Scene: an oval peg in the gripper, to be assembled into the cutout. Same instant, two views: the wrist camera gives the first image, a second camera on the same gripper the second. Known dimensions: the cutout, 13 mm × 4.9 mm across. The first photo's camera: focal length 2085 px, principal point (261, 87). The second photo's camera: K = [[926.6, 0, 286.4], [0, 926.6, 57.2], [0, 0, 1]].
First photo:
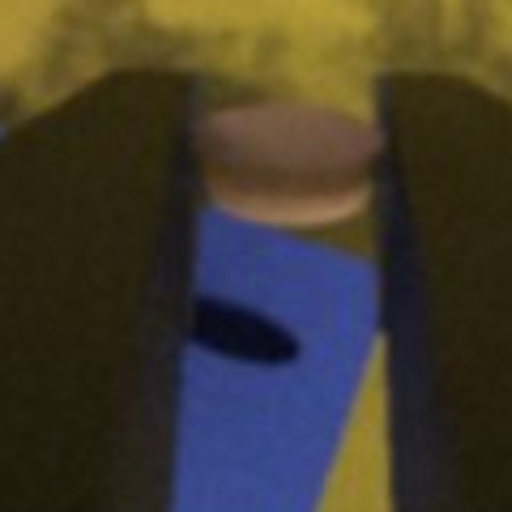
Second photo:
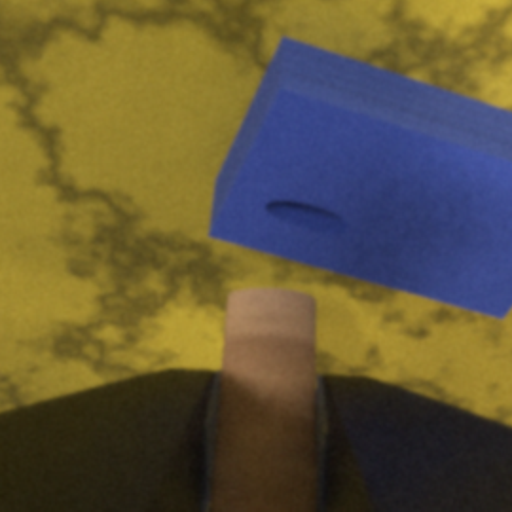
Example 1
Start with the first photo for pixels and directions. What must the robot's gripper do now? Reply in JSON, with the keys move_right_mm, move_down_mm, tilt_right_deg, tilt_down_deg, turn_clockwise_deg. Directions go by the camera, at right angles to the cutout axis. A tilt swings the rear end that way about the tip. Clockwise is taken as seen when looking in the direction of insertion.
{"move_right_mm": -5.0, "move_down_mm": 10.4, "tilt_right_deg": 0, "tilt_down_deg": 0, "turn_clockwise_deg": 19}
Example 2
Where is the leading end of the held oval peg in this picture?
(287, 196)
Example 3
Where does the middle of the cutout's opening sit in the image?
(228, 327)
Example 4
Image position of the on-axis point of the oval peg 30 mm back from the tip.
(287, 146)
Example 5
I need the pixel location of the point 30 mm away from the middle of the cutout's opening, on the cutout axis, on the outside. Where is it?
(217, 303)
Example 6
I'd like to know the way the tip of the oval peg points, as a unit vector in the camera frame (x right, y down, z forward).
[0.01, 0.17, 0.99]
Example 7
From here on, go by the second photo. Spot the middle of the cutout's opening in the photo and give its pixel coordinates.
(308, 217)
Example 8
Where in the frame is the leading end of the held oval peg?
(271, 298)
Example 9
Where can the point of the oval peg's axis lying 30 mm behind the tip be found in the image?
(263, 497)
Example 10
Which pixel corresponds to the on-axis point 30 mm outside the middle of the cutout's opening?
(308, 400)
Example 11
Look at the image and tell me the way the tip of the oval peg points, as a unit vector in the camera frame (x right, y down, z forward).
[0.02, -0.57, 0.82]
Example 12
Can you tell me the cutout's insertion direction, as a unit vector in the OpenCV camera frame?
[0.02, -0.58, 0.81]
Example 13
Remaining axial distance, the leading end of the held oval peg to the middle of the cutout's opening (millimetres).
6.2 mm
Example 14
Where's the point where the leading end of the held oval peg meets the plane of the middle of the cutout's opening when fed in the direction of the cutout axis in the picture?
(272, 265)
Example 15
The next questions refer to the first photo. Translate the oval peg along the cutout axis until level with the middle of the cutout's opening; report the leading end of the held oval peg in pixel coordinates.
(287, 205)
